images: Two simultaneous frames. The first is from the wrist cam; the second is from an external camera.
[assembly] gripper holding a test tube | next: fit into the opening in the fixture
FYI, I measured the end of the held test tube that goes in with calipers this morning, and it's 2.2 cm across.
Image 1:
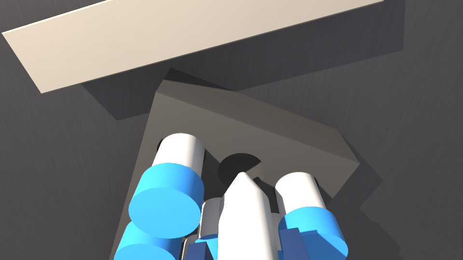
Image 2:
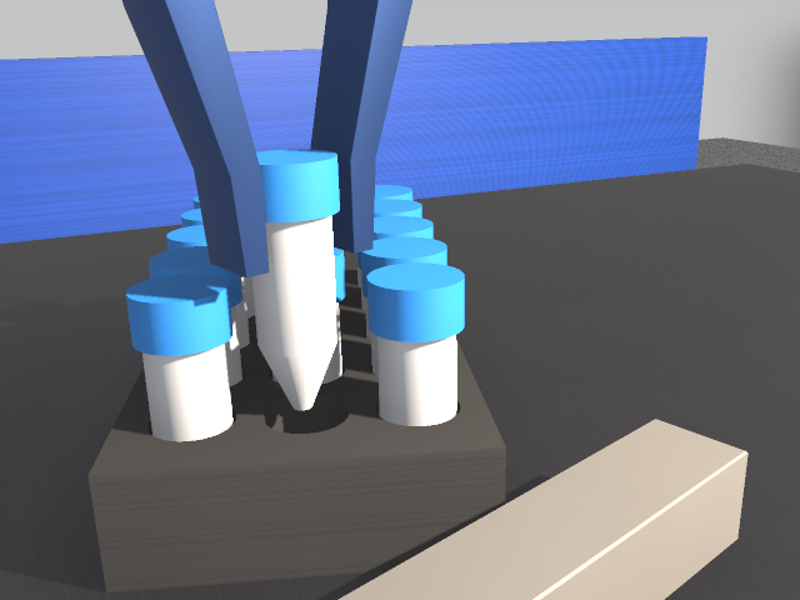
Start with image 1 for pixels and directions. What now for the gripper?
It's lined up and straight, so slide it straight in.
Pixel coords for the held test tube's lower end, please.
(242, 176)
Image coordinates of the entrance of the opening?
(241, 172)
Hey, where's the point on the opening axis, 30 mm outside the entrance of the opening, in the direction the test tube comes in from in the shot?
(243, 218)
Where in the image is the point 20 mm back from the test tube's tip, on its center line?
(244, 205)
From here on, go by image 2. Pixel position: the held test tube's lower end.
(302, 406)
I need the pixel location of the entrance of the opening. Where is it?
(306, 414)
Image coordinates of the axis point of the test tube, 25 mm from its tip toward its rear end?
(296, 322)
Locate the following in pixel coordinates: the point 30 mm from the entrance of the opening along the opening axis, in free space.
(300, 313)
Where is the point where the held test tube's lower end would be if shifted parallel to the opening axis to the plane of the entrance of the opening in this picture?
(303, 413)
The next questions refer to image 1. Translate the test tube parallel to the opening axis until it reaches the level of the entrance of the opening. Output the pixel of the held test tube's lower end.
(242, 173)
